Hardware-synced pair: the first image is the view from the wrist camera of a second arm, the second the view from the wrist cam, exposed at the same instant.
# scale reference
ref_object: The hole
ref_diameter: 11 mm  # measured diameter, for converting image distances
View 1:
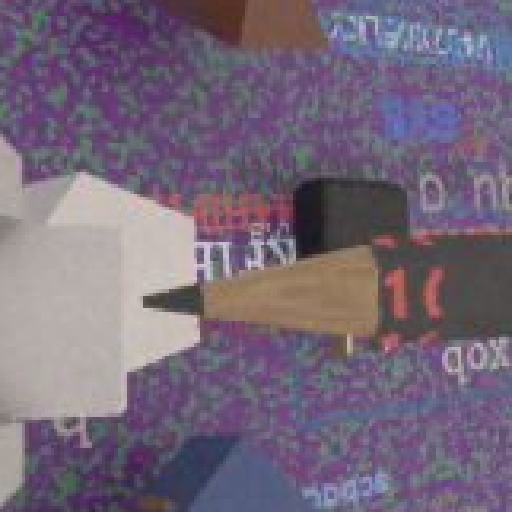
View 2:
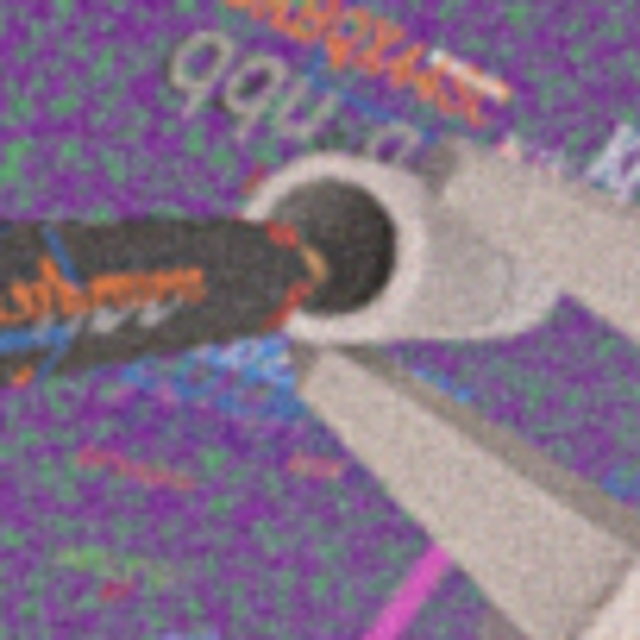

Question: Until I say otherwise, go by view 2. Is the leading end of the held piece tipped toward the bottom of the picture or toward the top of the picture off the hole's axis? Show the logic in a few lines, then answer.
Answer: Leading end at x=321, y=268
50 mm back along its center line: x=75, y=293
If it were straight, that would be at x=92, y=247
The difference has a component of 46.0 px toward the bottom of the picture
At about 18.12 px/mm, that's 46.0 / 18.12 = 2.5 mm
Its tail end leans asin(2.5 / 50) = 3° that way, so its leading end points toward the top of the picture
Answer: up
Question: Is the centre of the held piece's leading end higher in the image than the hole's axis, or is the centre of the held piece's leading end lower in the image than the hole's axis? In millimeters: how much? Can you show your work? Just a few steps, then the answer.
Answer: Leading end at x=321, y=268, hole at x=328, y=247
Gap along the axis ≈ 1.2 mm
Pushed straight in, it lands at x=325, y=268
Its miss has a component of 20.4 px toward the bottom of the picture
Scale that way ≈ 13.01 px/mm
Offset = 20.4 / 13.01 = 1.6 mm
Answer: 1.6 mm lower
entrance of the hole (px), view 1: x=125, y=320
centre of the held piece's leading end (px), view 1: x=142, y=302
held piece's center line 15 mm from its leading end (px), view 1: x=338, y=293
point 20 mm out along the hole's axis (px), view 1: x=382, y=319
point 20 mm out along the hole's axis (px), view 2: x=255, y=238
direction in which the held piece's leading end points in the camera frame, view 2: [0.03, -0.06, 1.00]
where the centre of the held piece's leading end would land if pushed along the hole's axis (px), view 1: x=125, y=302
